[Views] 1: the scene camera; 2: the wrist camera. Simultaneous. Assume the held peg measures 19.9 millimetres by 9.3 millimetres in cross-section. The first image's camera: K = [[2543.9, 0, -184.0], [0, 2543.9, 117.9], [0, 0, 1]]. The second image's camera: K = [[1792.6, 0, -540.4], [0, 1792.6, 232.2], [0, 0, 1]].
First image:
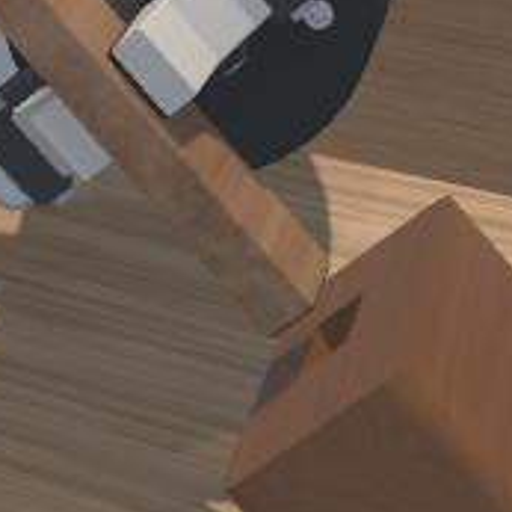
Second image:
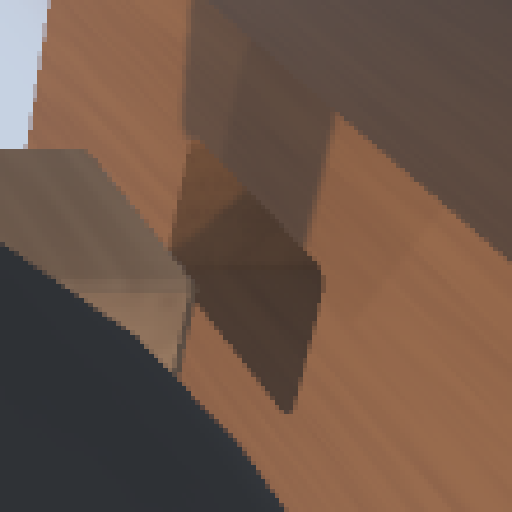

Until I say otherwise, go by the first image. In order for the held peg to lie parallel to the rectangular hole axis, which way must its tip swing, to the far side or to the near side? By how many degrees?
0 degrees
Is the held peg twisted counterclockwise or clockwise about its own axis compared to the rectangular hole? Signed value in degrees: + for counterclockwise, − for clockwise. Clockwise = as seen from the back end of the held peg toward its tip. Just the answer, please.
0
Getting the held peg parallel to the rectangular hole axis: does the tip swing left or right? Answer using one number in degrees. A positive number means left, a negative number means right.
0
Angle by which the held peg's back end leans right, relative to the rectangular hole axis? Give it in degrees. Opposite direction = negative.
0
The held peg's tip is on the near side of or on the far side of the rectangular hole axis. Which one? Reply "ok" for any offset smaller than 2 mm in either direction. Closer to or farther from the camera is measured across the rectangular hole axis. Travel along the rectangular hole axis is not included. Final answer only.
ok
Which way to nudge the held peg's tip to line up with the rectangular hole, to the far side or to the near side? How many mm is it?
0 mm
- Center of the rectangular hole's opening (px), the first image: (330, 334)
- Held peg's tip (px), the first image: (303, 301)
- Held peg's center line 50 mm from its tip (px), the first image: (94, 62)
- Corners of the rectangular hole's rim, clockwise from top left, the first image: (314, 326), (364, 291), (346, 342), (294, 378)
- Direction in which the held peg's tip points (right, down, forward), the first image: [0.66, 0.75, 0.02]
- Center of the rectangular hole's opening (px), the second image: (238, 268)
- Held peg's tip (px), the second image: (134, 271)
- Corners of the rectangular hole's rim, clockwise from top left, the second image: (191, 131), (327, 273), (290, 422), (165, 263)
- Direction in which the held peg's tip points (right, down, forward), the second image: [1.00, -0.01, 0.01]
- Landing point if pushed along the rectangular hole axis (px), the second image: (236, 271)
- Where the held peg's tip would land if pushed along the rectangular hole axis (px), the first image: (331, 333)
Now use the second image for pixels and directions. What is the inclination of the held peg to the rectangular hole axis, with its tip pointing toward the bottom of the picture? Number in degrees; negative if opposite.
0
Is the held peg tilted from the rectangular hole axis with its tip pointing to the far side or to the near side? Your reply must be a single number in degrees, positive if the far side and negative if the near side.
0
